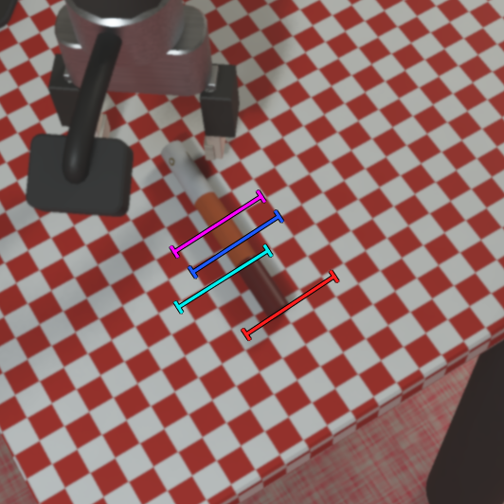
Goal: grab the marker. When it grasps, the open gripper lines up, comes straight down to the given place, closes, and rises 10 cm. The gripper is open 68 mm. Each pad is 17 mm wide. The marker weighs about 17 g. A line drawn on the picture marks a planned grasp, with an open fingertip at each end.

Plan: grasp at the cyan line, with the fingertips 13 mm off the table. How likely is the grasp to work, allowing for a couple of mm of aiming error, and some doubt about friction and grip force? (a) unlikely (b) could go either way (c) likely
a
